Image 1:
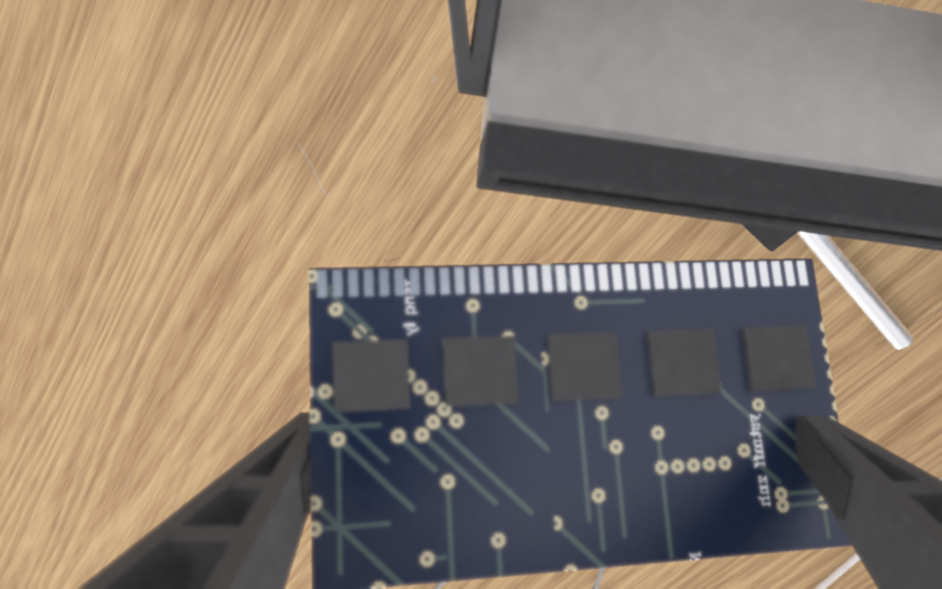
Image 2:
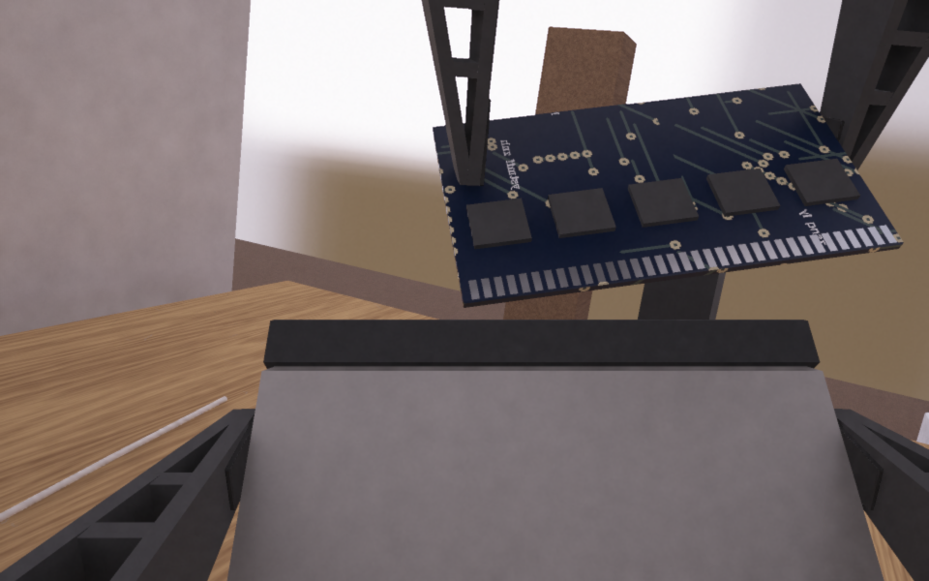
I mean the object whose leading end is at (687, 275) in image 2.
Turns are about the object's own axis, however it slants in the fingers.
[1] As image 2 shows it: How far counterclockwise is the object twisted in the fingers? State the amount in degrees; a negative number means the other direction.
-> 9

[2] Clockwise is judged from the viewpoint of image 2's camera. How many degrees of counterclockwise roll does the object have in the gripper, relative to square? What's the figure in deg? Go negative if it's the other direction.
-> 9
